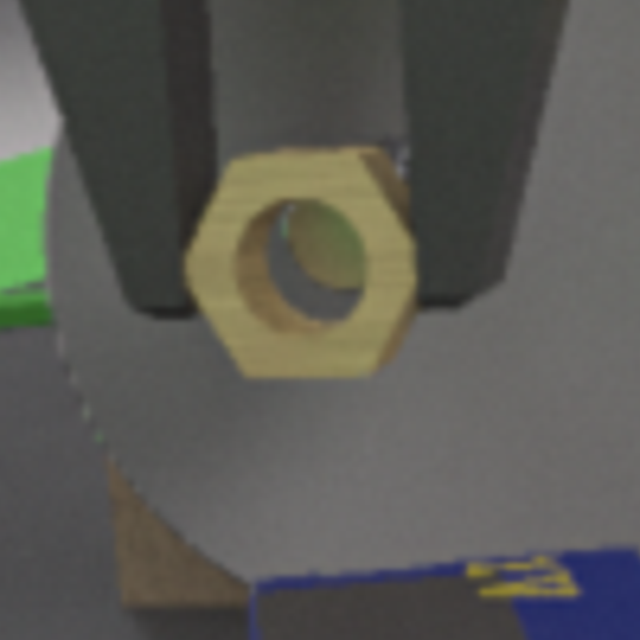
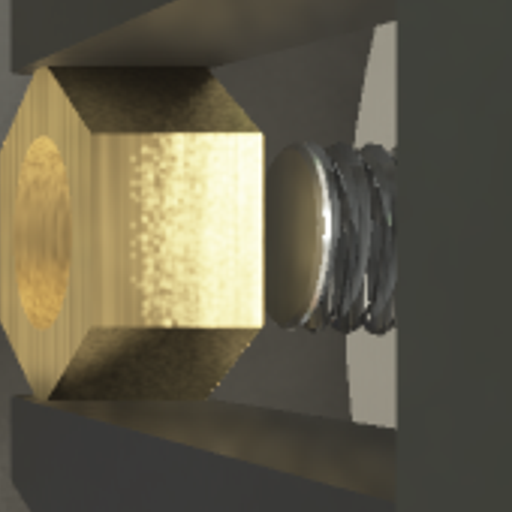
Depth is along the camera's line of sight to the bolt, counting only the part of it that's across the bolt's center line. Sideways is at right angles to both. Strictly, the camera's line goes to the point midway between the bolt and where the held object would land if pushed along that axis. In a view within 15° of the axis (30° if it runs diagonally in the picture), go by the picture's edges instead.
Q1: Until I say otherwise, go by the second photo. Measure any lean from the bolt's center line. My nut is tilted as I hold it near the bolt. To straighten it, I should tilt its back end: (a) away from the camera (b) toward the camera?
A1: a
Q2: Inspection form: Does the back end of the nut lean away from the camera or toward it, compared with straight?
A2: The back end leans 4° toward the camera.
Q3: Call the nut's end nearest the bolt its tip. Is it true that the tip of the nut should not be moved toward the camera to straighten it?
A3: No
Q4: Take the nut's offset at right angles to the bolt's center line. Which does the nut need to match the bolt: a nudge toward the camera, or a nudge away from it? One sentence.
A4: It needs a nudge toward the camera.
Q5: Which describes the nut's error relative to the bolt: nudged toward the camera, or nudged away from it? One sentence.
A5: It's nudged away from the camera.
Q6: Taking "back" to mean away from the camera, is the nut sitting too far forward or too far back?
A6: too far back
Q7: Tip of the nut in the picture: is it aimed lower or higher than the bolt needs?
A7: higher
